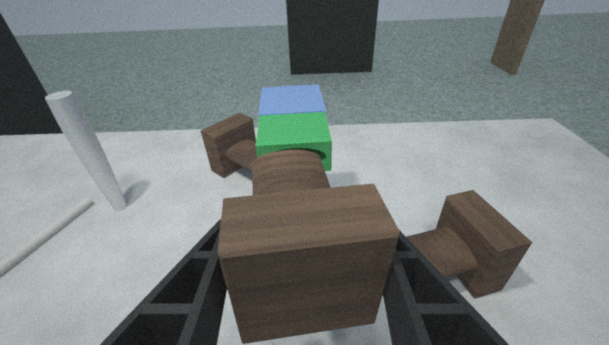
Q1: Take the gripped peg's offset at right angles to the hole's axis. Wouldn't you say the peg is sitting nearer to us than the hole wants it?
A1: Yes

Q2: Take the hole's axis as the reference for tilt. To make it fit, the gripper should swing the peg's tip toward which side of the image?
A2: Right

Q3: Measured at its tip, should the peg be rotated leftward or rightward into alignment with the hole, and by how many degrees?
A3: Rightward, 5°

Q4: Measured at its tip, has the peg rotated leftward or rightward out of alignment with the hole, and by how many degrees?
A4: Leftward, 5°

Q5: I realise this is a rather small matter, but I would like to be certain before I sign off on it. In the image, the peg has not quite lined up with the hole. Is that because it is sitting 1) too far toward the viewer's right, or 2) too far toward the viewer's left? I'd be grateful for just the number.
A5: 2

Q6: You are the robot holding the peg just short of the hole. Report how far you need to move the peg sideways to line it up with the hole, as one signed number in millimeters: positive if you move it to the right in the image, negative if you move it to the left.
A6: +5 mm

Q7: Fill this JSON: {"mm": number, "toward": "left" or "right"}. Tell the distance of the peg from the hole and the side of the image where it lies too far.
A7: {"mm": 5, "toward": "left"}

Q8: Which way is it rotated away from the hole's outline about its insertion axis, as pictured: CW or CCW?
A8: CW

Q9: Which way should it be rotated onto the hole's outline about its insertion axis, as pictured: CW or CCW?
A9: CCW

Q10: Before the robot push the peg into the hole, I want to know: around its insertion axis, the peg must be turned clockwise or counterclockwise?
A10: Counterclockwise
